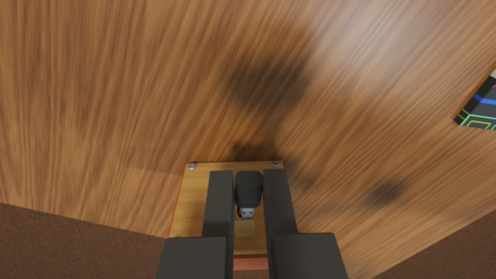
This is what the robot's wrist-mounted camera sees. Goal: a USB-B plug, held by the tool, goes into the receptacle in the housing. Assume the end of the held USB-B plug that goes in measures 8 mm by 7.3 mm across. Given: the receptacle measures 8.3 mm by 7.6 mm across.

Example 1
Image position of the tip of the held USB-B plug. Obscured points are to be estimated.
(247, 211)

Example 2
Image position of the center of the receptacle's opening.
(244, 211)

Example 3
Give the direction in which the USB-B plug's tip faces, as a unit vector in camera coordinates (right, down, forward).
[-0.03, 0.71, 0.70]

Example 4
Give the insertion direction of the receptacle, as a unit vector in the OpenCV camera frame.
[0.02, 0.78, 0.63]

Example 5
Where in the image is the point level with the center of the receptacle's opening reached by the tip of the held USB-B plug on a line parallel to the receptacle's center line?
(247, 213)

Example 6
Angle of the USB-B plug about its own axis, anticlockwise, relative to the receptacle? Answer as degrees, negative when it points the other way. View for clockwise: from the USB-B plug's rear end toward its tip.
0

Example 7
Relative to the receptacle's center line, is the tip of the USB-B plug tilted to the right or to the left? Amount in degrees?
3° left

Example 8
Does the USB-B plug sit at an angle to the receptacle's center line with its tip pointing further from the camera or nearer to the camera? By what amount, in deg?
6° further

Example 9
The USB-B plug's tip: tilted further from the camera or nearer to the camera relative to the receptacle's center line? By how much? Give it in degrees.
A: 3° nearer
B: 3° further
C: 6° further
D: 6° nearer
C

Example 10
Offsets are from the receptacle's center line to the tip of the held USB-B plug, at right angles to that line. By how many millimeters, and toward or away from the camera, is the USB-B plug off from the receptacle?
1 mm toward the camera.

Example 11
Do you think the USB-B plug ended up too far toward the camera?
Yes

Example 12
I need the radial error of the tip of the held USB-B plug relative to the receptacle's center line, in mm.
2
